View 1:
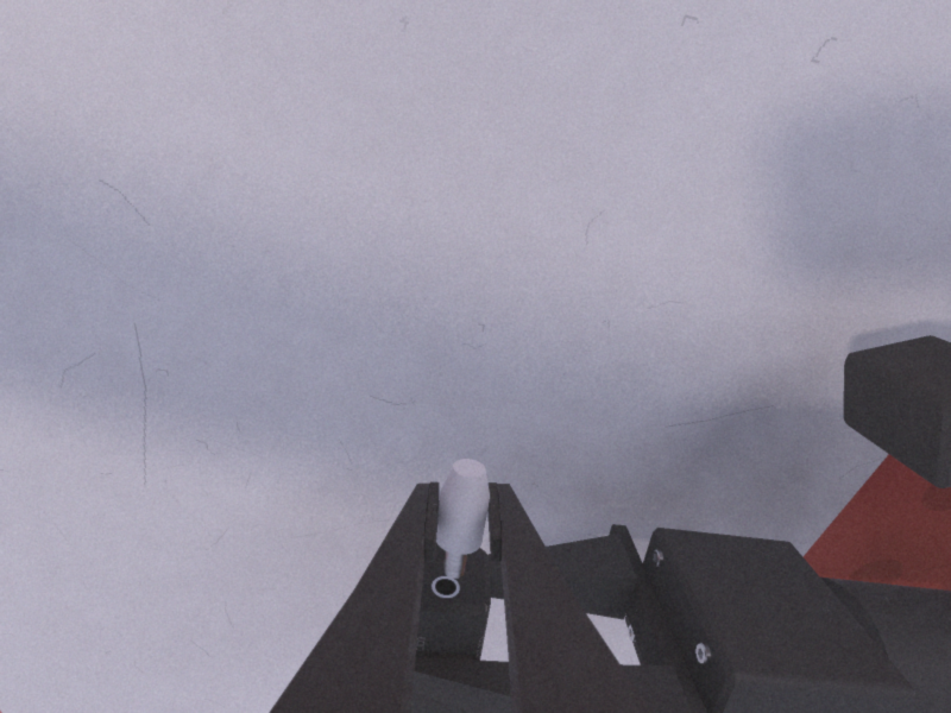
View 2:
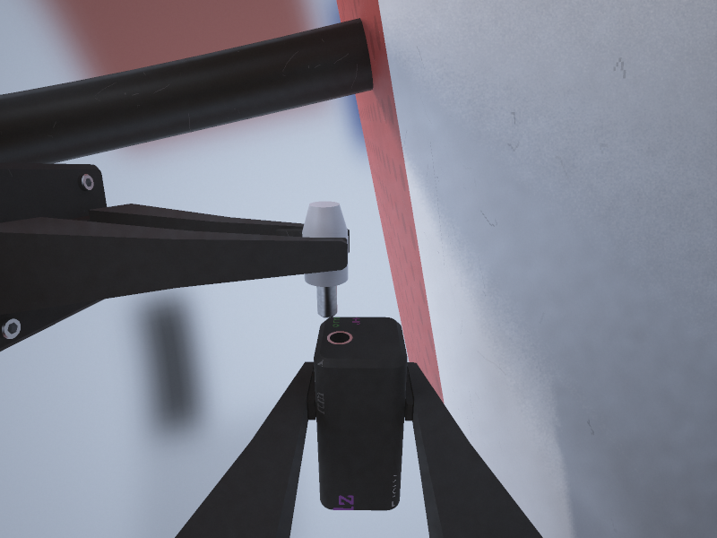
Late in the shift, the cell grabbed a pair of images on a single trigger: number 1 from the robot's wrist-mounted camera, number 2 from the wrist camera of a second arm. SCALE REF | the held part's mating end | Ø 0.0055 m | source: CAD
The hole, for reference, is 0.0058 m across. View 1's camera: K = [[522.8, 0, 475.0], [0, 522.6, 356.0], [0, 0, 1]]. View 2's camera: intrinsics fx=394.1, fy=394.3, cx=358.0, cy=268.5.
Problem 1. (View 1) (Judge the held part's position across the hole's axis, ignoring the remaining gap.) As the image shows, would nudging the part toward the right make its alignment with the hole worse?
Yes
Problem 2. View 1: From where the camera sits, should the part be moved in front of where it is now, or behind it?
behind
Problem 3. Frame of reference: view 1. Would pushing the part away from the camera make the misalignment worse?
No
